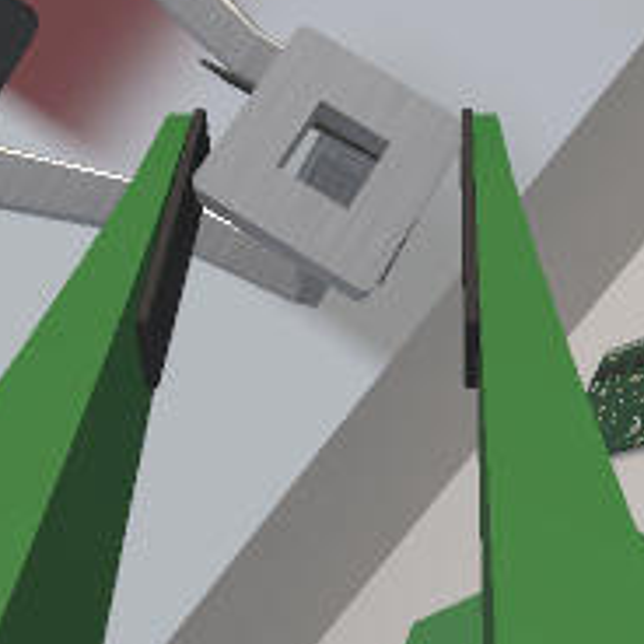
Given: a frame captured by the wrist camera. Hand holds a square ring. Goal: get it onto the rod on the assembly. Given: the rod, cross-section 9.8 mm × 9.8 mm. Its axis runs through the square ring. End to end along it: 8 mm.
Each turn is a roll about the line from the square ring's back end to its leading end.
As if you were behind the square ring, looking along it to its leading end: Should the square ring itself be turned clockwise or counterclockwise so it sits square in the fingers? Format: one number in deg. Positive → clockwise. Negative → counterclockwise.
-30
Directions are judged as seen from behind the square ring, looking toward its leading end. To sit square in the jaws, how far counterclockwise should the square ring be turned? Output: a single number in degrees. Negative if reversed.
30
